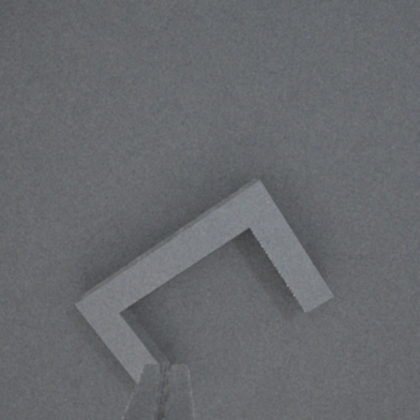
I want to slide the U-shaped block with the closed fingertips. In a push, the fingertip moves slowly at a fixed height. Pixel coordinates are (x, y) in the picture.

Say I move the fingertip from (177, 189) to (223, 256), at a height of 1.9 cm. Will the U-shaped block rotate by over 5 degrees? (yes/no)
yes
